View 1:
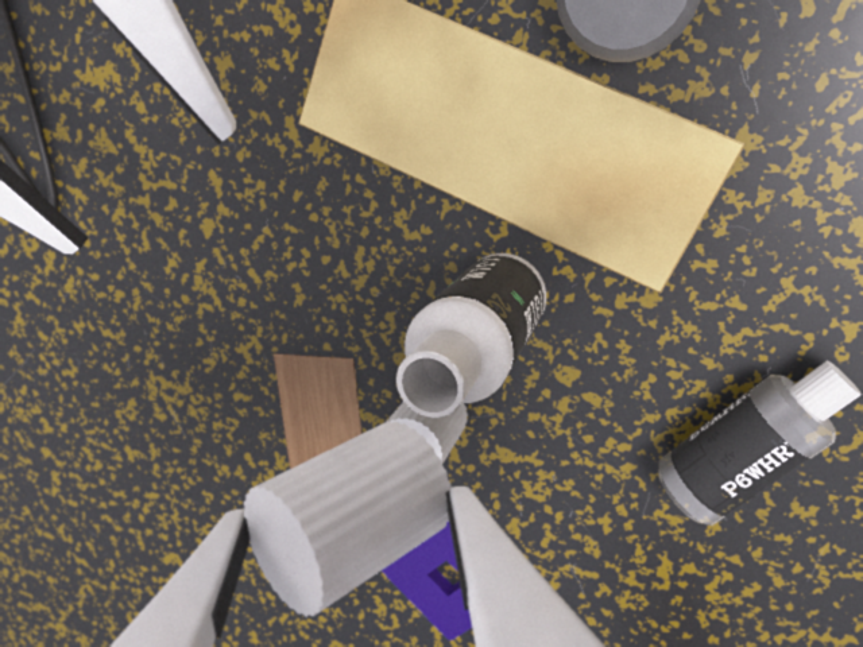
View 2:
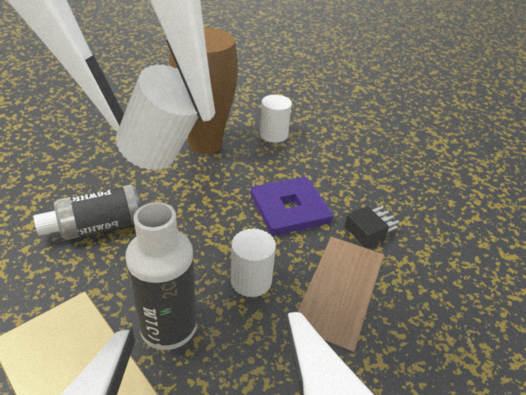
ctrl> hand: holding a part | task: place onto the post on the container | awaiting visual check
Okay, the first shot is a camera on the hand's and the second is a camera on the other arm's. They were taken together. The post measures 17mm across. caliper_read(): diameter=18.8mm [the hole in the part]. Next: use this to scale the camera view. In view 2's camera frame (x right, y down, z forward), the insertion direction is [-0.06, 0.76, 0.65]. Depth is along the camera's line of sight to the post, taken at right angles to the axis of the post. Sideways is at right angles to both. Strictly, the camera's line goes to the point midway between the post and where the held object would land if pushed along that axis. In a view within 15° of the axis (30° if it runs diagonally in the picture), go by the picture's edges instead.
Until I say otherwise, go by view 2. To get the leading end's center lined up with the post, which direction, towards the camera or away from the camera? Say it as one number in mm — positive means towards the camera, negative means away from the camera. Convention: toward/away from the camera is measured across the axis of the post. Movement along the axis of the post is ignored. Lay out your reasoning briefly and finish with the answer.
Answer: View 2: leading end at (146, 145), post at (154, 215)
View 1: leading end at (409, 477), post at (429, 385)
Let g be the gap along the axis, d the offset away from view 2's camera, and s the offset to the right in view 2
s ≈ 0.4 mm
In view 2 it looks 27.1 mm out along the axis: 0.74 g + 0.68 d = 27.1
In view 1 it looks 8.4 mm across the axis (right is positive): 0.98 d - 0.22 s = 8.4
Solving: g = 28.7 mm, d = 8.7 mm
Answer: 8.7
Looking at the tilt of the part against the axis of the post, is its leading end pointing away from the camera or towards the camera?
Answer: Away
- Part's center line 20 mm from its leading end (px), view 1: (328, 523)
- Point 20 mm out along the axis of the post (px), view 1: (399, 422)
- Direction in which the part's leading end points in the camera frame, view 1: [0.71, -0.27, 0.65]
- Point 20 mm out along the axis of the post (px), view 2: (149, 177)
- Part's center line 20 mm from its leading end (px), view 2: (163, 109)
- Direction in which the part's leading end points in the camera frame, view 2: [-0.47, 0.55, 0.69]
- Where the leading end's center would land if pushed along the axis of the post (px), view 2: (153, 201)
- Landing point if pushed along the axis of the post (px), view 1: (451, 414)
